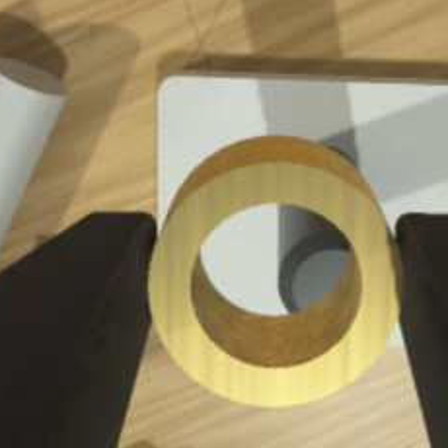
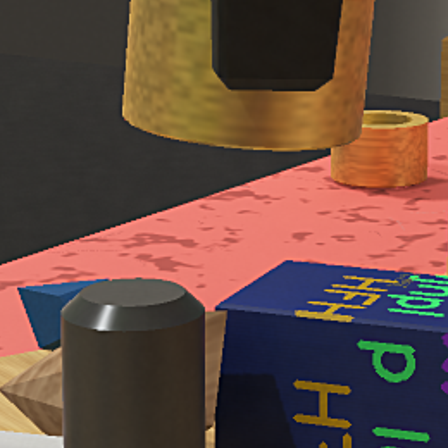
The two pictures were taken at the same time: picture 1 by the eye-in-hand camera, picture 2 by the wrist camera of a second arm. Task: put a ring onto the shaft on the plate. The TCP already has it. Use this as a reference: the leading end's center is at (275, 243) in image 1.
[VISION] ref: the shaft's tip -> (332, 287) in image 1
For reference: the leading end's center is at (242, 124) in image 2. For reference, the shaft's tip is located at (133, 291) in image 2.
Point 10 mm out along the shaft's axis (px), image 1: (336, 319)
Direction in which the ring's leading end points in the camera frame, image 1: [-0.07, -0.18, 0.98]
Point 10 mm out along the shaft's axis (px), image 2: (132, 197)
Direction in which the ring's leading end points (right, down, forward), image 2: [-0.10, 0.98, 0.18]
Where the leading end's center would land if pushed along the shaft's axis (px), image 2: (242, 267)
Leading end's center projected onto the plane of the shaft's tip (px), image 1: (275, 200)

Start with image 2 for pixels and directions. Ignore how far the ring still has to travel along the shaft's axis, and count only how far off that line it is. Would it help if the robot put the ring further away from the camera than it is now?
No

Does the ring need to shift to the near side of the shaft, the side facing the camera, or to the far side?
near

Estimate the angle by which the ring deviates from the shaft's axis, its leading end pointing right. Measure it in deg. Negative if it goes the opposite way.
-4.9

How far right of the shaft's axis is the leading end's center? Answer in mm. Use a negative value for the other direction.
12
